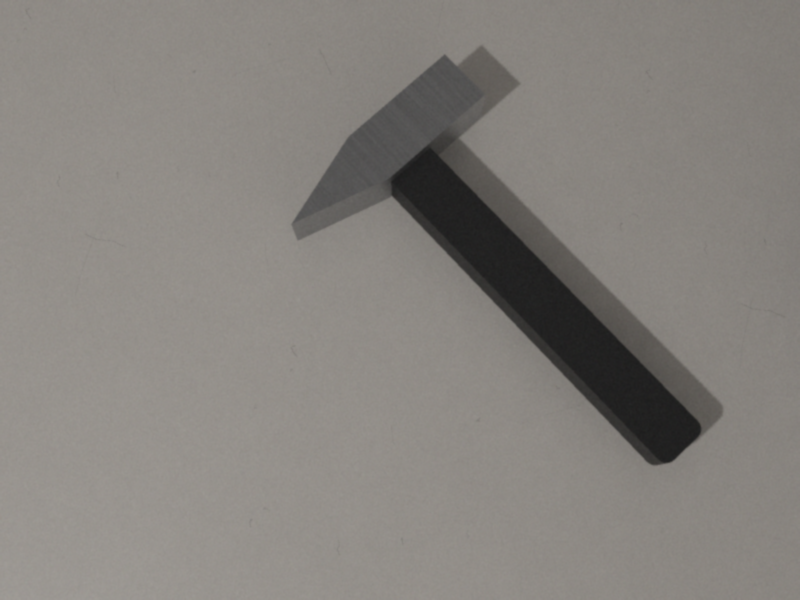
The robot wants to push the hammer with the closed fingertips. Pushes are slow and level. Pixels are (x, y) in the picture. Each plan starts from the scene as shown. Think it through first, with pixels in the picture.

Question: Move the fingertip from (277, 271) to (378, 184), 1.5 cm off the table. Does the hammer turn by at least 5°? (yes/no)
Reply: Center of mass: (410, 159)
The line of the push goes through the center of mass.
The fingertip meets that side 74° from head-on, so it slides along it, and the force ends up left of the center of mass.
That turns it clockwise.
Answer: yes

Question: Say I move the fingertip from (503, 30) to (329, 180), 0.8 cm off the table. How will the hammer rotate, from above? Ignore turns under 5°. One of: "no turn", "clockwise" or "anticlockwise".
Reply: Center of mass: (410, 159)
Looking along the push, its line passes 1.6 cm right of the center of mass.
Pushing on the right turns it counterclockwise.
Answer: anticlockwise

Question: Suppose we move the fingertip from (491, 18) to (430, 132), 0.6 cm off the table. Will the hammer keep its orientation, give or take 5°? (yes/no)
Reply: Center of mass: (410, 159)
Looking along the push, its line passes 0.1 cm left of the center of mass.
That leaves almost no lever to turn it.
Answer: yes

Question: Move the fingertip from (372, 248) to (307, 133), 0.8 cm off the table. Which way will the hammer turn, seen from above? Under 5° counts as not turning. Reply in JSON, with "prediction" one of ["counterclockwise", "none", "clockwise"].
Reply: Center of mass: (410, 159)
Looking along the push, its line passes 3.0 cm left of the center of mass.
Pushing on the left turns it clockwise.
Answer: {"prediction": "clockwise"}

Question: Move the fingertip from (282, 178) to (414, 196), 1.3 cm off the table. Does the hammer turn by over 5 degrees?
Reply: Center of mass: (410, 159)
Looking along the push, its line passes 1.6 cm right of the center of mass.
Pushing on the right turns it counterclockwise.
Answer: Yes

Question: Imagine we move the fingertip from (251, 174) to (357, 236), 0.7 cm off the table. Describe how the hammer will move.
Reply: Center of mass: (410, 159)
Looking along the push, its line passes 3.7 cm right of the center of mass.
Pushing on the right turns it counterclockwise.
Answer: It slides, and turns counterclockwise by about 35° (seen from above).
